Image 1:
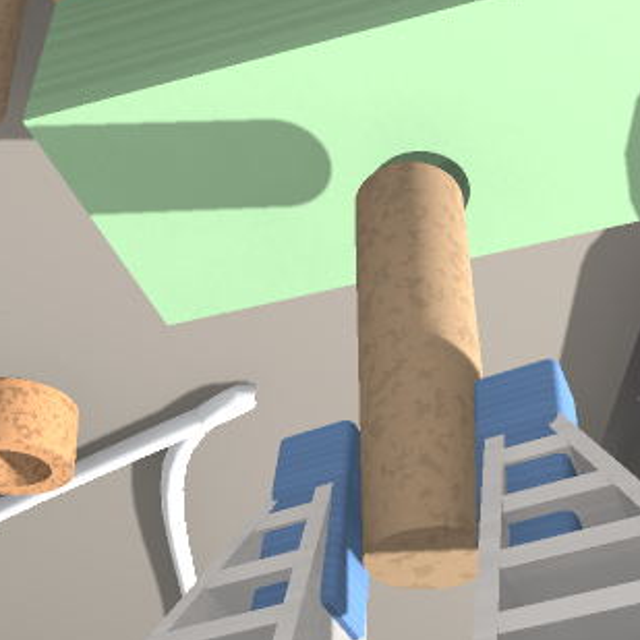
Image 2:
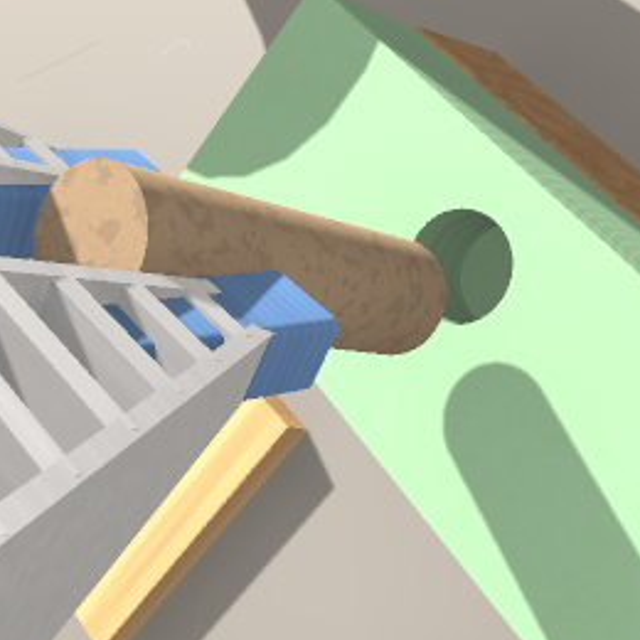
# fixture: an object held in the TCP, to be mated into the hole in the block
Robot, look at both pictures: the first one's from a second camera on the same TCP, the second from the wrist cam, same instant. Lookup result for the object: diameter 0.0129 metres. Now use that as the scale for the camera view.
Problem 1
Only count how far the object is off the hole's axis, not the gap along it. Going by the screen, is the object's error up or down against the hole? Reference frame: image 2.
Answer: The error is down on the screen.
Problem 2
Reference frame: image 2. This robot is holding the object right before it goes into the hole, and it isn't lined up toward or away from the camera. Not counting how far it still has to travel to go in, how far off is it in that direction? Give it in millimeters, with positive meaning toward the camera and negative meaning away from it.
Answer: -2.6 mm
